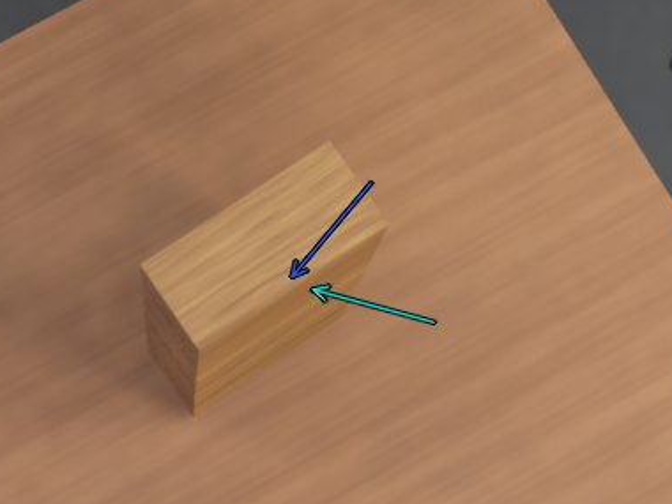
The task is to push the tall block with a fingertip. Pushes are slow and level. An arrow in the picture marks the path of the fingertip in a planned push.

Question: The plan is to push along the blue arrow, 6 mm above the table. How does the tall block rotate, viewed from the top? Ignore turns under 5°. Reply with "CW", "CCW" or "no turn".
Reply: no turn
